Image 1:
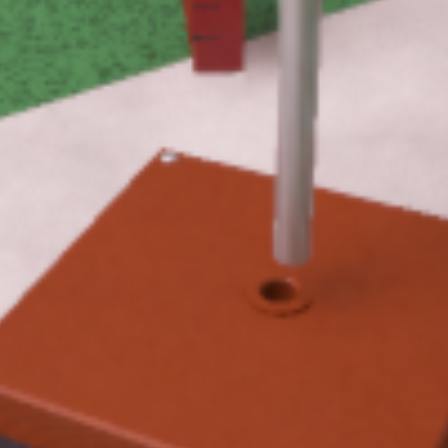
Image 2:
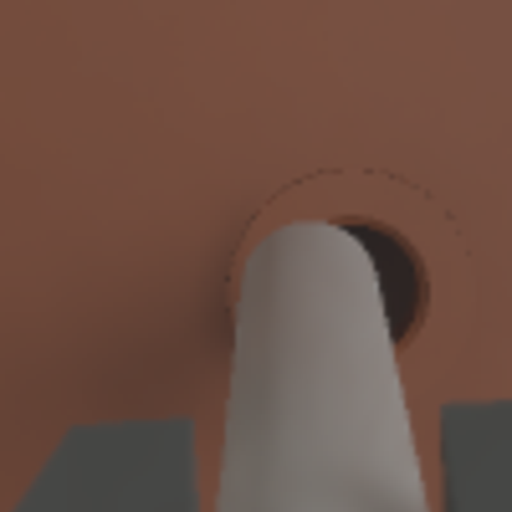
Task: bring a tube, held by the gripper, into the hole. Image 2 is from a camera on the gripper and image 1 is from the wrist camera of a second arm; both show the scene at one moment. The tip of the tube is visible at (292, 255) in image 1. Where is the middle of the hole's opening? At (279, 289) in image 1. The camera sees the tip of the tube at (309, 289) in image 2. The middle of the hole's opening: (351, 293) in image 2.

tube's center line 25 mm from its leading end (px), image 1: (295, 154)
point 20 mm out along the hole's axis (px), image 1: (281, 215)
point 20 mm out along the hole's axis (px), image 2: (358, 317)
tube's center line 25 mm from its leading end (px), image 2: (312, 341)
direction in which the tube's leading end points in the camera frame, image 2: [0.03, -0.15, 0.99]
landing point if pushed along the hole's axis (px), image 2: (308, 278)
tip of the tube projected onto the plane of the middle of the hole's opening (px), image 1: (290, 293)
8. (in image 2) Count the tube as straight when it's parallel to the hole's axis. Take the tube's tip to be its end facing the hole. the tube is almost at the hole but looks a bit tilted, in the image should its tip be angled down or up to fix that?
its tip should be angled down.
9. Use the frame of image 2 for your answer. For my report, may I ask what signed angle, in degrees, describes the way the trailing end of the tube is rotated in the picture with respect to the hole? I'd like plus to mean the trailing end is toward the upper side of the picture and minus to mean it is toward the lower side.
-2°
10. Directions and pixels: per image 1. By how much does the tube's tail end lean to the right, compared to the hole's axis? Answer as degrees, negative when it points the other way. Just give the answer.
0
